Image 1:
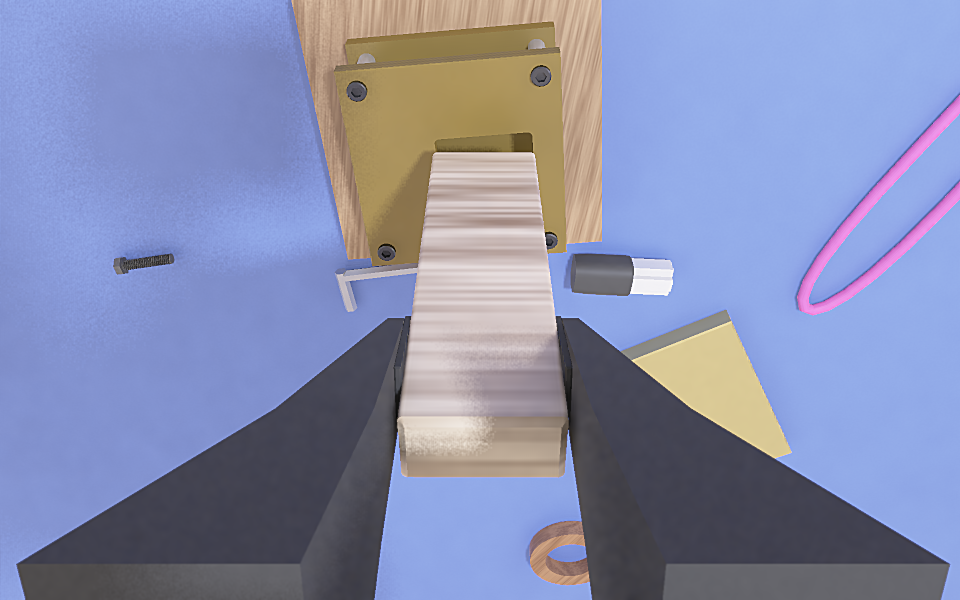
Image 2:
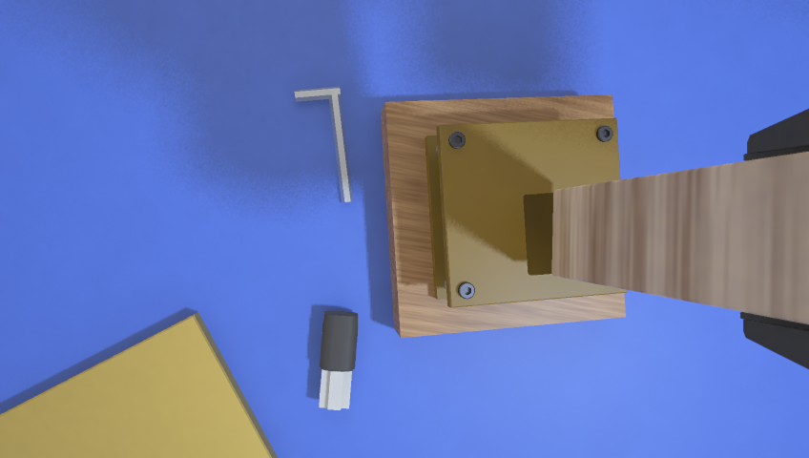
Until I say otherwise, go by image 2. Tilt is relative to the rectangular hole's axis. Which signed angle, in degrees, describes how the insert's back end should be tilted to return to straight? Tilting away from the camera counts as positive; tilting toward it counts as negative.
-2°

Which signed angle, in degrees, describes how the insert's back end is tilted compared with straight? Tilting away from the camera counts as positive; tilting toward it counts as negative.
+2°

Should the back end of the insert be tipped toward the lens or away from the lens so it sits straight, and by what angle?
Toward the lens, 2°

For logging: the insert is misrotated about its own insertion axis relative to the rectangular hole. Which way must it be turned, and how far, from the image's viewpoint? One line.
counterclockwise 5 degrees

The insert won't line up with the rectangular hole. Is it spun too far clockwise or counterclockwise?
It's spun 5° too far clockwise.

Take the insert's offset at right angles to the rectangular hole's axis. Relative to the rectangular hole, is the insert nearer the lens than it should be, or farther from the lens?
Farther
